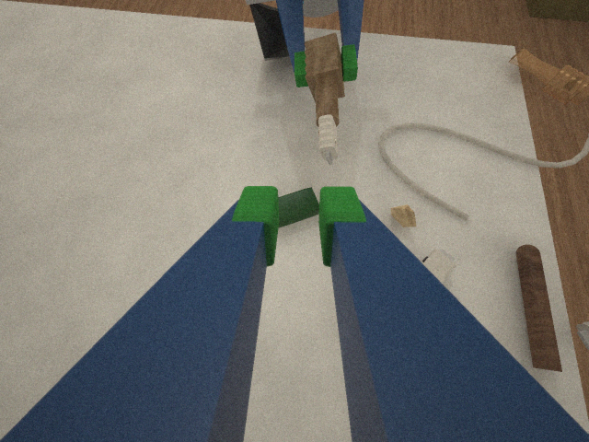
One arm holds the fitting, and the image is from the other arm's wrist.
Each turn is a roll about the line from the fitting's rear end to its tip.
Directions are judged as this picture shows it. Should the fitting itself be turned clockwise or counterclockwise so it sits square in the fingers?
Clockwise
